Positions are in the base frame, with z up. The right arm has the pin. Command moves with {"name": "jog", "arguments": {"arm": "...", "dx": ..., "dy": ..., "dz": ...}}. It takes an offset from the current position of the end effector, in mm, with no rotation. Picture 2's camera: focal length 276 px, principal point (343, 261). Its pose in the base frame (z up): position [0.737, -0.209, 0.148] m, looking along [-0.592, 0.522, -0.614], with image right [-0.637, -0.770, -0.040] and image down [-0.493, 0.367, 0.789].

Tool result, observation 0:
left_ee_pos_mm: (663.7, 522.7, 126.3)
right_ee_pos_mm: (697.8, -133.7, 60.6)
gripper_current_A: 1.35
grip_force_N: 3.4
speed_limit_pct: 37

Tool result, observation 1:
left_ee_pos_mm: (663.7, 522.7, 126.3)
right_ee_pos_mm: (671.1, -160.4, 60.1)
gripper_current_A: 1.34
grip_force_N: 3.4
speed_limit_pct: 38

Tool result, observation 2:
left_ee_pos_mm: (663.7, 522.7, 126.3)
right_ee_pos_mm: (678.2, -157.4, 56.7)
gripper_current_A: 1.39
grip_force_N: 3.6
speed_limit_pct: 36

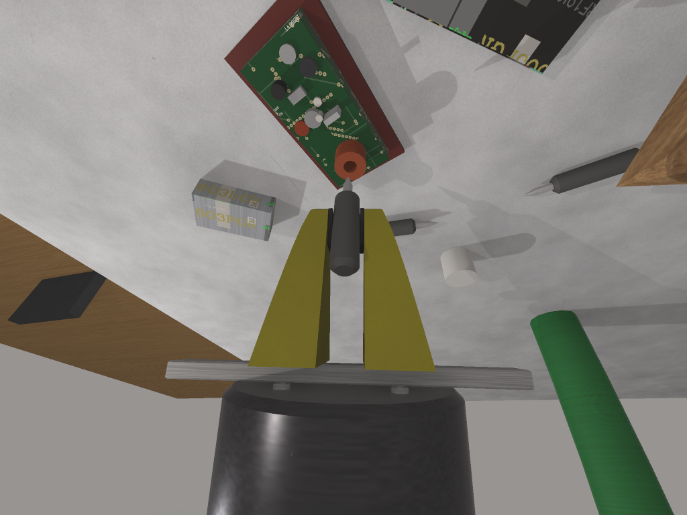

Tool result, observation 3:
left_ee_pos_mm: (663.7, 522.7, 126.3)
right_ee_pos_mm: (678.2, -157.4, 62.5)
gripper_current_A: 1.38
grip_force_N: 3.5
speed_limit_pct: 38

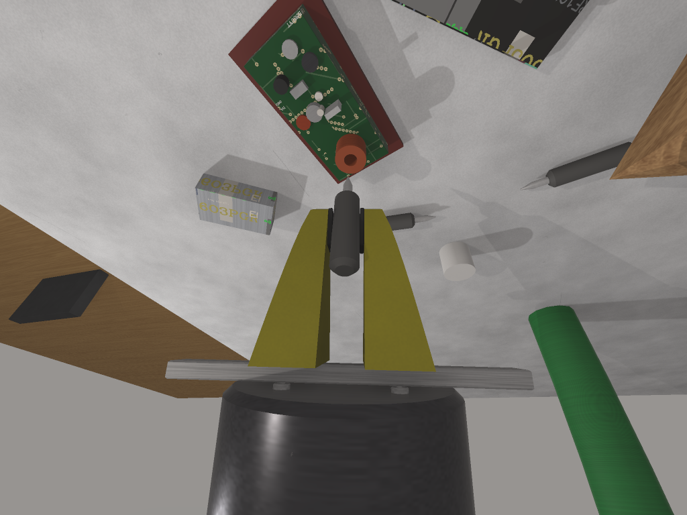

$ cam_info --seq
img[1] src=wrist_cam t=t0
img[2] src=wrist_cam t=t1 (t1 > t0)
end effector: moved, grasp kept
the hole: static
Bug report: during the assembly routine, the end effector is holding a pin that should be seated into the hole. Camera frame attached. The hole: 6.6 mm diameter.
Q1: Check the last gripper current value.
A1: 1.38 A
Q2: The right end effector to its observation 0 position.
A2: {"name": "jog", "arguments": {"arm": "right", "dx": 19.6, "dy": 23.7, "dz": -1.9}}
